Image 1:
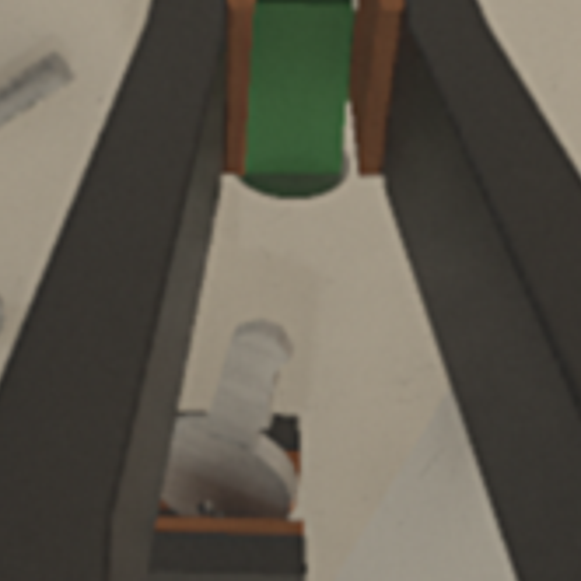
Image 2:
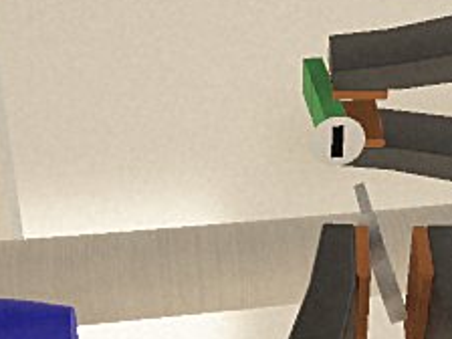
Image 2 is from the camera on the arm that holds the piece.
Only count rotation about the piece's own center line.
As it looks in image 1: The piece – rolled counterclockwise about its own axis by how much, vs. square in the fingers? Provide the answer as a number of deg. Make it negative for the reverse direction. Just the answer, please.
-19
